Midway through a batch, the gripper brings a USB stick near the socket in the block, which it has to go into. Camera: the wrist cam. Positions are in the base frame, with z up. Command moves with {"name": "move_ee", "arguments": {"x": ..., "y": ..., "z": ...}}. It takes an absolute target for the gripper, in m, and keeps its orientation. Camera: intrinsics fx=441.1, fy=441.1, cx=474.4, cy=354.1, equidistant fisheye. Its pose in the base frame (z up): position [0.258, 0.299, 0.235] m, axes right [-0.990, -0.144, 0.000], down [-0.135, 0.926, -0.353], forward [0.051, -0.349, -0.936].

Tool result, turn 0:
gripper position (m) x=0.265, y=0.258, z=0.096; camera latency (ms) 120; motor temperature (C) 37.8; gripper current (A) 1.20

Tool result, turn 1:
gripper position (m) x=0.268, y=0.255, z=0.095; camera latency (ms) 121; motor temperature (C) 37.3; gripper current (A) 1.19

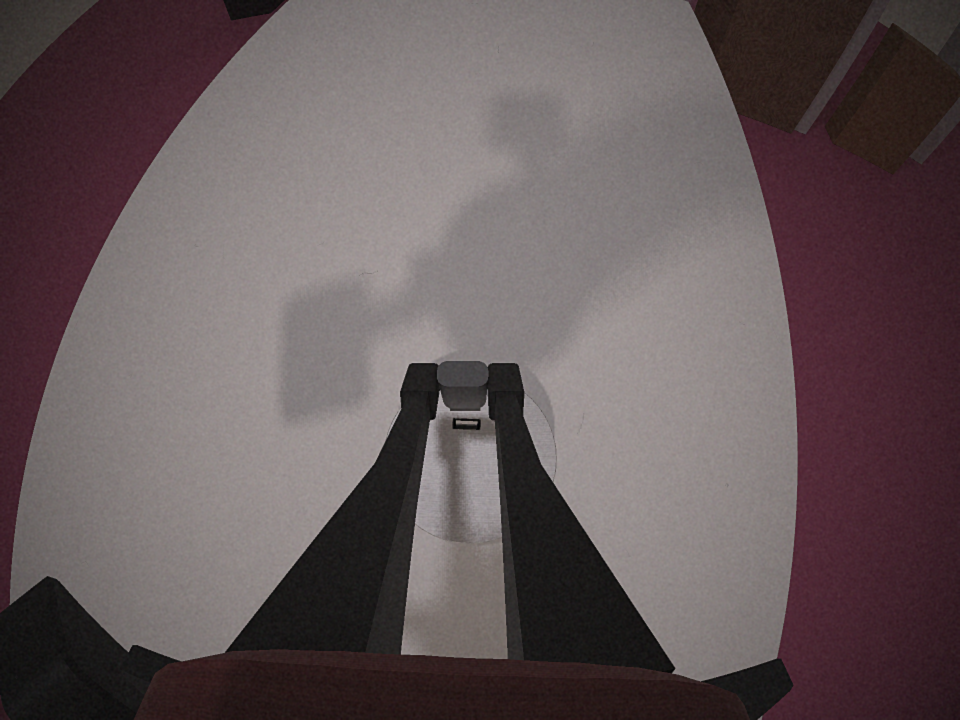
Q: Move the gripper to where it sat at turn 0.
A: {"name": "move_ee", "arguments": {"x": 0.265, "y": 0.258, "z": 0.096}}

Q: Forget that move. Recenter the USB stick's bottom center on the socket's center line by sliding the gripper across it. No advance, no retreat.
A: {"name": "move_ee", "arguments": {"x": 0.268, "y": 0.257, "z": 0.095}}
